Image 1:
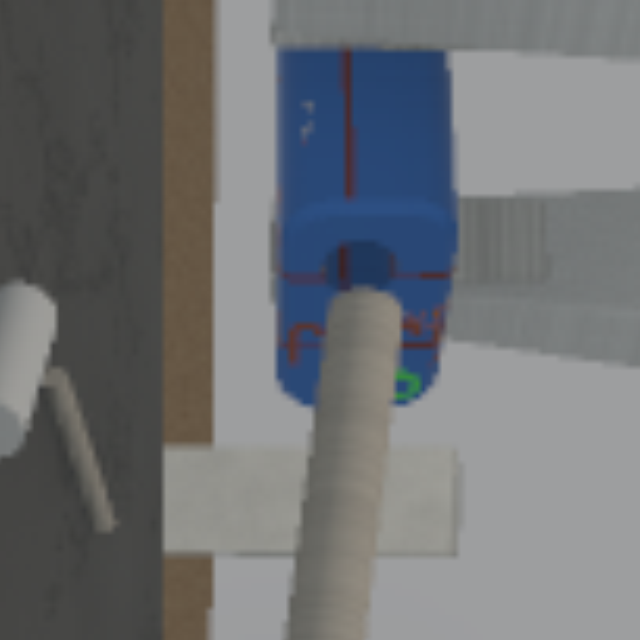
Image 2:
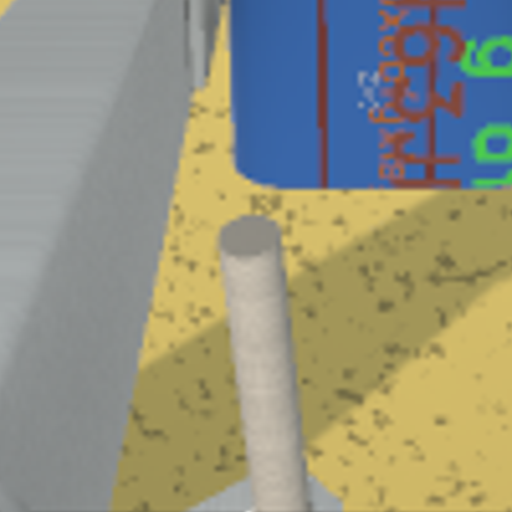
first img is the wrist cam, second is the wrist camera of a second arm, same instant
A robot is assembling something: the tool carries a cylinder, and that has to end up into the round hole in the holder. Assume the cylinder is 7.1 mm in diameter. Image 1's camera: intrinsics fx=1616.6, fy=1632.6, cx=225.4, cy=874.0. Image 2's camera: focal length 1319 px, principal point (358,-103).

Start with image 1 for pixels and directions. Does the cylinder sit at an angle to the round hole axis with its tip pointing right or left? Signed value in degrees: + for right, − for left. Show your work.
Tip at (365,312)
30 mm back along its center line: (329,602)
If it were straight, that would be at (373,594)
The difference has a component of 44.1 px left
At about 11.33 px/mm, that's 44.1 / 11.33 = 3.9 mm
Its rear end leans asin(3.9 / 30) = 7° that way, so its tip points right
So: 7
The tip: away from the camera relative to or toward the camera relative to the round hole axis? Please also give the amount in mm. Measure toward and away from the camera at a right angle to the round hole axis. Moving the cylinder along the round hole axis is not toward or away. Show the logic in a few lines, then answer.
Image 1: tip at (365,312), round hole at (359,268)
Image 2: tip at (249,235), round hole at (313,145)
Let g be the gap along the axis, d the offset away from image 1's camera, and s the offset to the right in image 1
s ≈ 0.5 mm
In image 1 it looks 3.9 mm out along the axis: 0.76 g + 0.65 d = 3.9
In image 2 it looks -7.2 mm across the axis (right is positive): 0.99 d - 0.11 s = -7.2
Solving: g = 11.3 mm, d = -7.2 mm
So: 7.2 mm toward
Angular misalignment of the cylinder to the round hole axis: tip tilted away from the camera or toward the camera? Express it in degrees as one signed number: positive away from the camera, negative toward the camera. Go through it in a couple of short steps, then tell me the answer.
If it were straight, the cylinder would be seen about 51° from end-on
It's seen about 54° from end-on
Its rear end leans 54 - 51 = 3° away from the camera, so its tip points toward the camera
So: -3
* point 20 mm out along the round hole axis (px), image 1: (363,437)
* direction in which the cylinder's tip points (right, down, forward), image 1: [0.13, -0.95, 0.29]
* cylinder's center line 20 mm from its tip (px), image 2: (265,368)
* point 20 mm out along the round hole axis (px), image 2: (315,301)
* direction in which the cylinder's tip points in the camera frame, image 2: [-0.06, -0.89, -0.44]
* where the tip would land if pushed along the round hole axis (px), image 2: (246,145)
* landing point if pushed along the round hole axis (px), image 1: (363,215)
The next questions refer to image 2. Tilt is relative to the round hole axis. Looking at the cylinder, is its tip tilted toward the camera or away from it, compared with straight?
toward
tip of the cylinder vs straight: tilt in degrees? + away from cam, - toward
-7°
